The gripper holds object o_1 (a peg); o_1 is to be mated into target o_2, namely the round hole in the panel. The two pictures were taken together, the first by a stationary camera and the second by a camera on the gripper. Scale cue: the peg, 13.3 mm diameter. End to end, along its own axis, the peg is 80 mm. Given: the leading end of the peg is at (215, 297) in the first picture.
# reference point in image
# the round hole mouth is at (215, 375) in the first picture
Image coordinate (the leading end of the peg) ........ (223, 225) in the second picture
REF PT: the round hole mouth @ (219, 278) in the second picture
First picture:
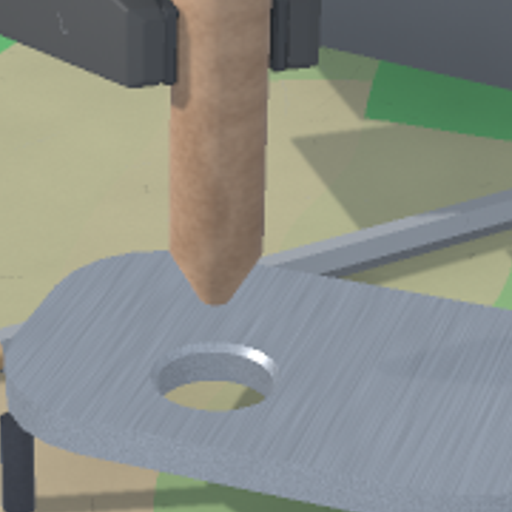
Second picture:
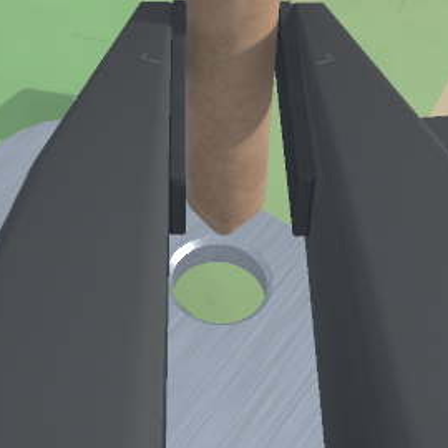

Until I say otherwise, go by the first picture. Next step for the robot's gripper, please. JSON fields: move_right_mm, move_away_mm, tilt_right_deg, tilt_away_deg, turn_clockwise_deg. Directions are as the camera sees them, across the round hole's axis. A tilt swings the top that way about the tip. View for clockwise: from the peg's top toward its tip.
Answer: {"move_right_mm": 0.3, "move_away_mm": 0.7, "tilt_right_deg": 0, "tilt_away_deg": 0, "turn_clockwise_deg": 0}
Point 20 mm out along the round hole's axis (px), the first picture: (218, 255)
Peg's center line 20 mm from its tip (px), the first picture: (217, 171)
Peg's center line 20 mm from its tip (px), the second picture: (227, 140)
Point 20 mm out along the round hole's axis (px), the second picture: (221, 201)
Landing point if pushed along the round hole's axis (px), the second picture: (221, 275)
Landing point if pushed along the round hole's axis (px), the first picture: (213, 378)
